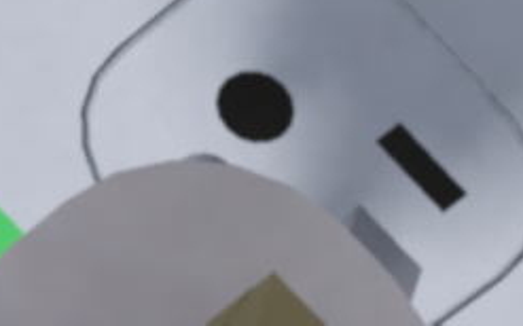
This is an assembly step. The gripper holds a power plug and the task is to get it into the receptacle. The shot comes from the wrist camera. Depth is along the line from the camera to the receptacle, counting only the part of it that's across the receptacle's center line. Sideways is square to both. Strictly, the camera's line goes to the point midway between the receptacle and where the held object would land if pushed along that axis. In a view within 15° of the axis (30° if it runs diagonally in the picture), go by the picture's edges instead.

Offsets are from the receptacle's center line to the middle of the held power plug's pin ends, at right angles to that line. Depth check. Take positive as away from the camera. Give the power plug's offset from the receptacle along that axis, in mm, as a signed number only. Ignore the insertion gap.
+1.7
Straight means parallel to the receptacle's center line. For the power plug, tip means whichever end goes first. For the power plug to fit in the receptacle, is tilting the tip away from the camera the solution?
No
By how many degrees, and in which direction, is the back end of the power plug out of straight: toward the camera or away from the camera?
5°, toward the camera
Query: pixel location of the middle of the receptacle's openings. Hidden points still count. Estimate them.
(310, 165)
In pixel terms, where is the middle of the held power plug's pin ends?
(265, 242)
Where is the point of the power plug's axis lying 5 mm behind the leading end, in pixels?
(246, 280)
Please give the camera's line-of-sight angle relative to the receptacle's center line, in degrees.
34
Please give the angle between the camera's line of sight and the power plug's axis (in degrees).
32
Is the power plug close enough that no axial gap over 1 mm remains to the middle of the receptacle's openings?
no
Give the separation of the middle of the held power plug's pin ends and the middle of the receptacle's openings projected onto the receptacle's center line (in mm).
7.8
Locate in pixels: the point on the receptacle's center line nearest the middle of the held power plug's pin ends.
(276, 223)
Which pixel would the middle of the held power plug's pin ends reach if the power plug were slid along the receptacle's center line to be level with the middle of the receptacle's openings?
(300, 182)
